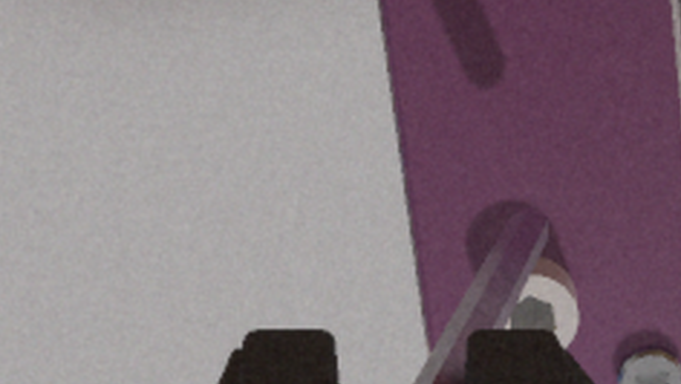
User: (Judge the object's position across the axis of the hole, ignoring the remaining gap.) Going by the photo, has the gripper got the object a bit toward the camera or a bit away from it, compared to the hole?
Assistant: A bit toward the camera, 11 mm.
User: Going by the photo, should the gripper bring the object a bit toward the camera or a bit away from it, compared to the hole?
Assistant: A bit away from the camera, 11 mm.
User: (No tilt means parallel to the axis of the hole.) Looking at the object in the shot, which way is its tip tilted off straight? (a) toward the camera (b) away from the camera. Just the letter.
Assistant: b
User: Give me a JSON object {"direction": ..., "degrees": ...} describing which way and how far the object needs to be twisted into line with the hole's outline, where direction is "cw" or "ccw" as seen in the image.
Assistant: {"direction": "ccw", "degrees": 8}
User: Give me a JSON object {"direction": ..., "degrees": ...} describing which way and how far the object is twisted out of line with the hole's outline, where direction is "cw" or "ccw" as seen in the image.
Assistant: {"direction": "cw", "degrees": 8}
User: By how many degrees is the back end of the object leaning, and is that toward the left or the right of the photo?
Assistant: 8°, toward the left.
